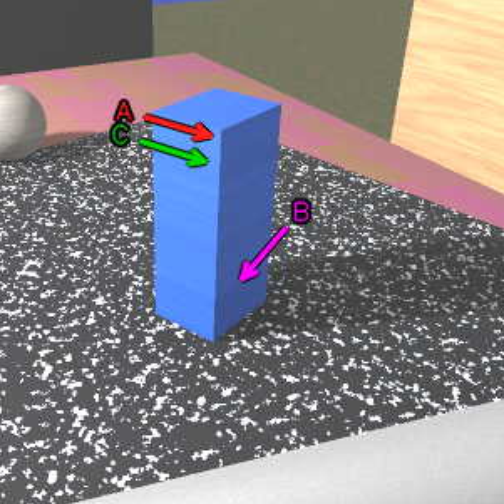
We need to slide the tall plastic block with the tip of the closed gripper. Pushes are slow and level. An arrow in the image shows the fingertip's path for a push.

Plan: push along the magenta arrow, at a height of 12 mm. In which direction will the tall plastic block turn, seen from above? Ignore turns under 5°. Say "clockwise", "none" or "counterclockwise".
clockwise
